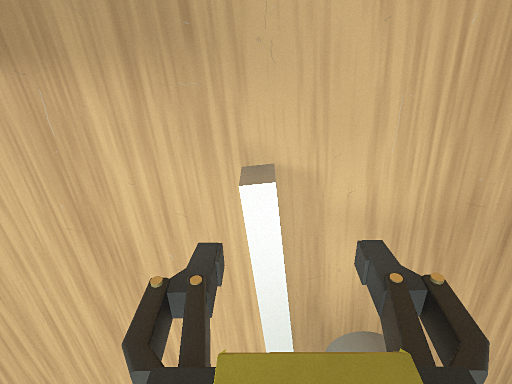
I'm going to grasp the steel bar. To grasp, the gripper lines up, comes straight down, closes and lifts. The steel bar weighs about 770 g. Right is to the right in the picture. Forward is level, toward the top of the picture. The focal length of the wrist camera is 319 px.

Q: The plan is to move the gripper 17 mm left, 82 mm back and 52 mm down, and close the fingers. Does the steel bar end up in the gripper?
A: Yes.

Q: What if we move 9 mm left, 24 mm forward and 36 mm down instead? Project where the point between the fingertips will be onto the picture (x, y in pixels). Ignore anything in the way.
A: [270, 173]

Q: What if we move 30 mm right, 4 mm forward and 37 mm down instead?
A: [339, 206]

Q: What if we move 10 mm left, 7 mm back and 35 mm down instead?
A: [266, 224]

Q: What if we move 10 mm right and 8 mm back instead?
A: [309, 266]

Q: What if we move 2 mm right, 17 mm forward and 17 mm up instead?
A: [299, 246]

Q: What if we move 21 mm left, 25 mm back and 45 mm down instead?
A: [248, 238]

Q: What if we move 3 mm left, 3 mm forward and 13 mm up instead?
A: [284, 267]
